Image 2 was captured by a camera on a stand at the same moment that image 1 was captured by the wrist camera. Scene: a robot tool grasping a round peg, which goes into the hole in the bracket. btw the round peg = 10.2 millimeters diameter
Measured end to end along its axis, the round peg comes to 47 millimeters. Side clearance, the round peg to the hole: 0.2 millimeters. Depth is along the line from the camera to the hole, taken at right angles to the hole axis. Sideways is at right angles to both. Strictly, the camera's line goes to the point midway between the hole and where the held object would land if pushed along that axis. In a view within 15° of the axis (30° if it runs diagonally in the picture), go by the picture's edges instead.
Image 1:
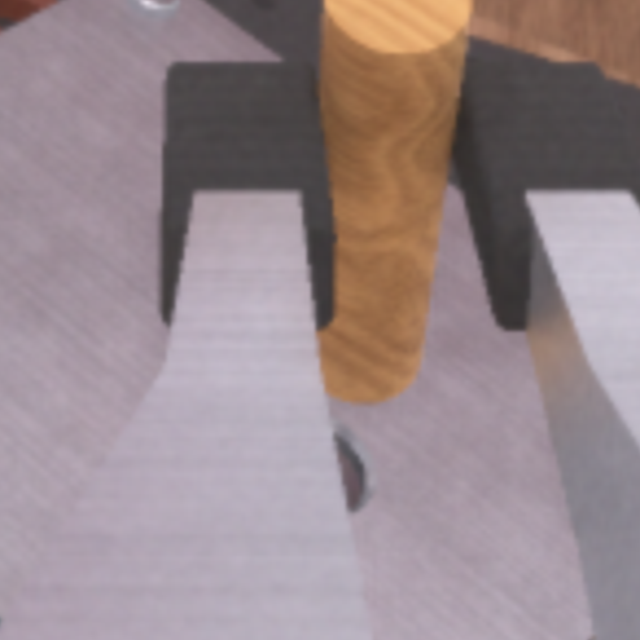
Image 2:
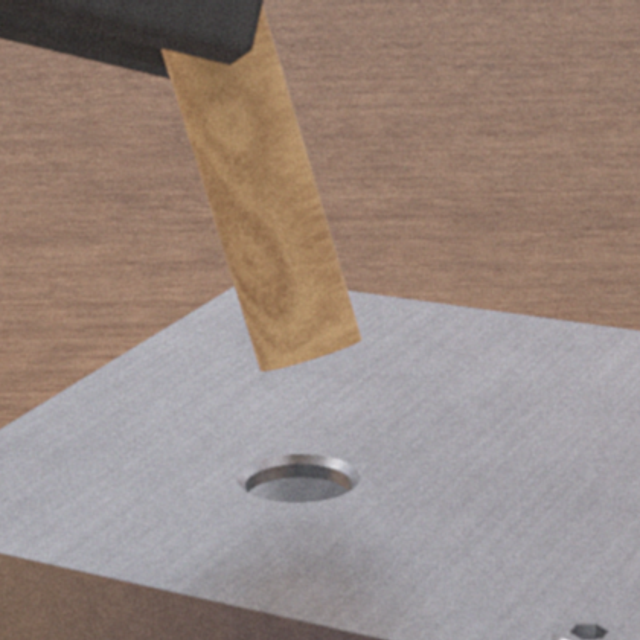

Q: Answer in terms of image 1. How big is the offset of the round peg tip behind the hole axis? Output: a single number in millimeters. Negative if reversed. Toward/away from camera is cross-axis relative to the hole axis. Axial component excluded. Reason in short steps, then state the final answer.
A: Image 1: leading end at (361, 350), hole at (312, 460)
Image 2: leading end at (310, 355), hole at (298, 477)
Let g be the gap along the axis, d the offset away from image 1's camera, and s the offset to the right in image 1
s ≈ -0.5 mm
In image 1 it looks 10.0 mm out along the axis: 0.72 g + 0.7 d = 10.0
In image 2 it looks 1.3 mm across the axis (right is positive): 0.98 d - 0.2 s = 1.3
Solving: g = 12.7 mm, d = 1.2 mm
=> 1.2

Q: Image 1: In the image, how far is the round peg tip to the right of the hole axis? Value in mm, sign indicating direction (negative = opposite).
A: -0.5

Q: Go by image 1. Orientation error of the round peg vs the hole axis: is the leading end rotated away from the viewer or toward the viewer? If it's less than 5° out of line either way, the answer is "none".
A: away

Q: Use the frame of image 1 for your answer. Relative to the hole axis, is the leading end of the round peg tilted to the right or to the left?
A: right
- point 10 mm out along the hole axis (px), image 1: (351, 384)
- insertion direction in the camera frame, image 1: [-0.30, 0.76, 0.57]
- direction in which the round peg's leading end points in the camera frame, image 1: [0.00, 0.64, 0.77]
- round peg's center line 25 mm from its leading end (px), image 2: (234, 102)
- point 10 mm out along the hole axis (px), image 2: (297, 383)
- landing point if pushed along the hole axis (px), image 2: (311, 476)
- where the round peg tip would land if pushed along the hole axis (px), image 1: (312, 449)
